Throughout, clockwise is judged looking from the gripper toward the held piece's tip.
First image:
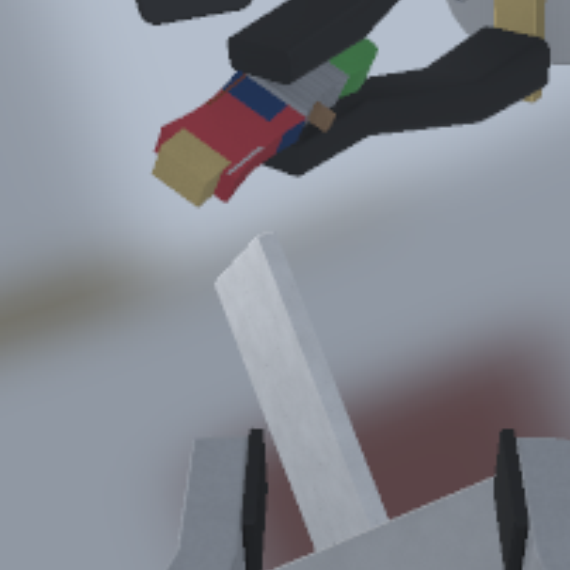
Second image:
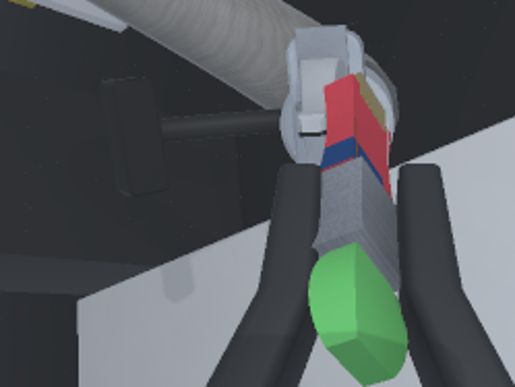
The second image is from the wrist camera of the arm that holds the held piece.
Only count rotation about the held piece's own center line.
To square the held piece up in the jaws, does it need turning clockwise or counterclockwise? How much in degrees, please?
Clockwise, 28°
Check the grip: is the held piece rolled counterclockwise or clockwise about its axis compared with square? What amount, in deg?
Counterclockwise, 28°
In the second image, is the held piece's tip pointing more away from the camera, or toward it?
Away
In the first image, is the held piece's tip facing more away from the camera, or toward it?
Toward
